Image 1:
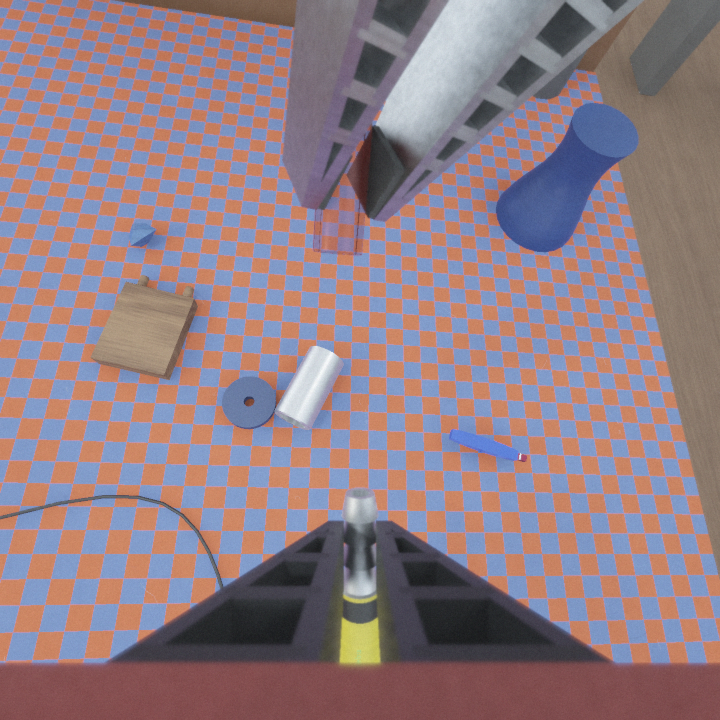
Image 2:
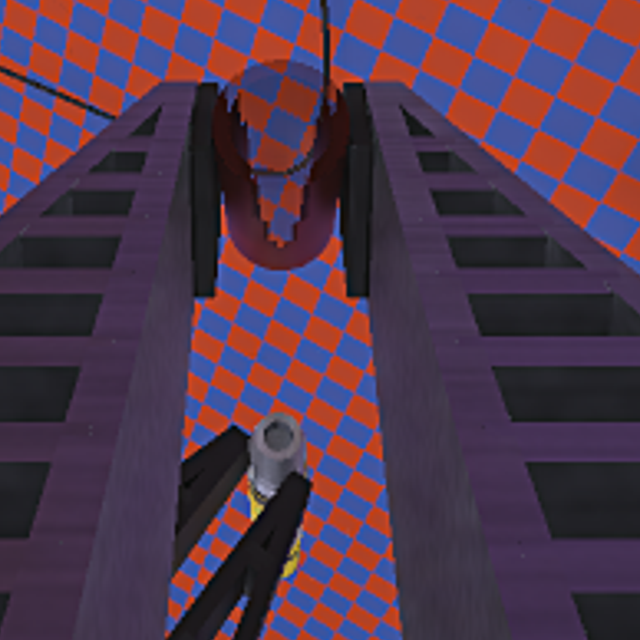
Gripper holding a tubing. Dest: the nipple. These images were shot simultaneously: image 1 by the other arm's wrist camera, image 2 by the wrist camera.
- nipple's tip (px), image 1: (360, 493)
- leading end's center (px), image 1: (337, 253)
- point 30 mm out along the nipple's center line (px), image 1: (360, 380)
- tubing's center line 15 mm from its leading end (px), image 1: (341, 194)
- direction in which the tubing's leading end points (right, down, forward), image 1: [-0.08, 0.98, 0.21]
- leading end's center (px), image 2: (280, 217)
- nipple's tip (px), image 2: (278, 435)
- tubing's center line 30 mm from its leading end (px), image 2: (280, 133)
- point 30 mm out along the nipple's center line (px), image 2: (279, 382)
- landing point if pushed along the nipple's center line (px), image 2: (278, 371)
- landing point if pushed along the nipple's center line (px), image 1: (338, 480)
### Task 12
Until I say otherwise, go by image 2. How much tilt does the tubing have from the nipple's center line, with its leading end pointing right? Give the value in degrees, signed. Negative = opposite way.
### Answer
0
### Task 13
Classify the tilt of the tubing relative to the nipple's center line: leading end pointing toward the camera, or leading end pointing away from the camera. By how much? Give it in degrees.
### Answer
away, 8°
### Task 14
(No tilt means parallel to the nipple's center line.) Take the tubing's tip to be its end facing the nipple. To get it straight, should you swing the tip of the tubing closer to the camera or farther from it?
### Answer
closer
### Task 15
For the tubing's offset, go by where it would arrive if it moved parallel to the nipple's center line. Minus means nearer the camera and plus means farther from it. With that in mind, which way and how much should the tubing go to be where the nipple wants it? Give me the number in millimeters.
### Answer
-11 mm
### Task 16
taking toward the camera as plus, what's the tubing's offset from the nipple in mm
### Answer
-11 mm
